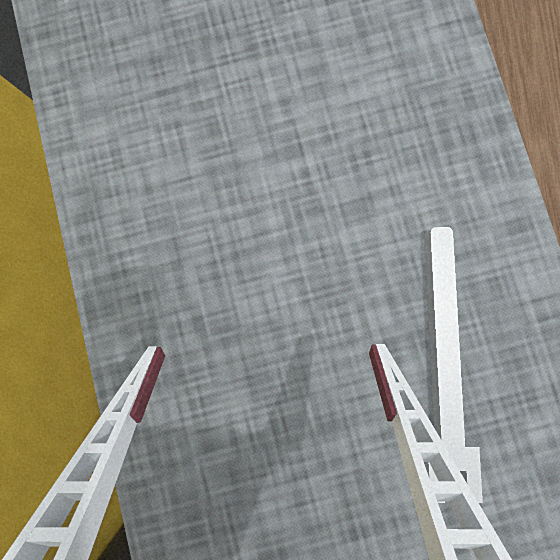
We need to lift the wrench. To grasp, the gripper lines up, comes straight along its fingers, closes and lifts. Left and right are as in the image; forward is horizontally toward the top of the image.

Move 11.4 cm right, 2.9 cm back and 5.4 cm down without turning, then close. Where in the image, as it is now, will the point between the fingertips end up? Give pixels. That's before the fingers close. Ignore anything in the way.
(451, 380)

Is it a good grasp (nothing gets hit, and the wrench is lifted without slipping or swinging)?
Yes.

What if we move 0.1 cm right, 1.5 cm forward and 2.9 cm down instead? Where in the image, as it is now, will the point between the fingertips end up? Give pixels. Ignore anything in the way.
(271, 314)

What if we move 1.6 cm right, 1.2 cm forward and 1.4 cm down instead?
(300, 321)

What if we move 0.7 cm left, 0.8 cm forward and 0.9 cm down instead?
(252, 329)

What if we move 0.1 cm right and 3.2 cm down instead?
(272, 339)

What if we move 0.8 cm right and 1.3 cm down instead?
(282, 345)

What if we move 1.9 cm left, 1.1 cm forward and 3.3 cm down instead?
(238, 319)
